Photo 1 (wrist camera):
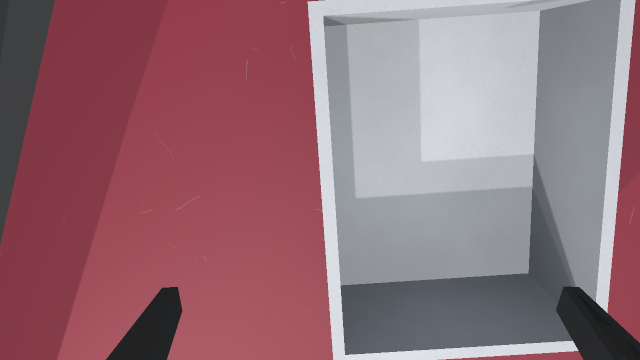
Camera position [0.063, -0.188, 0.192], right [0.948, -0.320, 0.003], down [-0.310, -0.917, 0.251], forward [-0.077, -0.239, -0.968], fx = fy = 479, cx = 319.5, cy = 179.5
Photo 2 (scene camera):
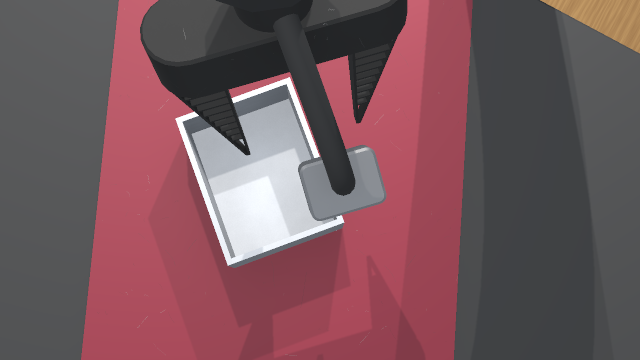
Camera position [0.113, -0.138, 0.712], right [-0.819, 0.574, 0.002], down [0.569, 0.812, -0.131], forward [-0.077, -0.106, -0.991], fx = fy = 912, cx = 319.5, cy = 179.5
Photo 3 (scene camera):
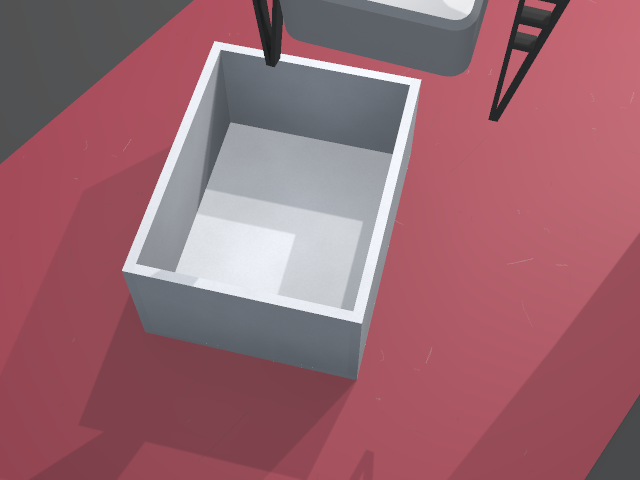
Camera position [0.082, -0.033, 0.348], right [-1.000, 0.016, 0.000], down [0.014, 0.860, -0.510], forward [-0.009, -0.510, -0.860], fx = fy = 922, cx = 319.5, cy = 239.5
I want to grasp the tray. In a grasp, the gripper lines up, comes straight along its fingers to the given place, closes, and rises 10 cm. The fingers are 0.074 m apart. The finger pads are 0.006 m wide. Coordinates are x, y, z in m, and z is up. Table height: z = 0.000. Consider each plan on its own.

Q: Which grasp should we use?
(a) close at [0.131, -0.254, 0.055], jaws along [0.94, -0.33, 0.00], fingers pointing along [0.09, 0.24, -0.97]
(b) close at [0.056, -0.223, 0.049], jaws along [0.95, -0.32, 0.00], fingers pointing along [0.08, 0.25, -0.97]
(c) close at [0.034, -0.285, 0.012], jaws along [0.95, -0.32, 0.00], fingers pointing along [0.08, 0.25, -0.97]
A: (b)

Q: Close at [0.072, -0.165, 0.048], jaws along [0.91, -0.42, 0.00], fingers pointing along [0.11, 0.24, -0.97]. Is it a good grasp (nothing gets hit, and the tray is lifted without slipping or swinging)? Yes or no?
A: No

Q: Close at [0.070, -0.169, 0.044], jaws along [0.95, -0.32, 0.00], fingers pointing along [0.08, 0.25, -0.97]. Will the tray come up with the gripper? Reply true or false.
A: false

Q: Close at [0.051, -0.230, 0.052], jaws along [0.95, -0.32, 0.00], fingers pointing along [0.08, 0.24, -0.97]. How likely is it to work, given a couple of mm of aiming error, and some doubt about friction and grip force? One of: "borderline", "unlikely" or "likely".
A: borderline
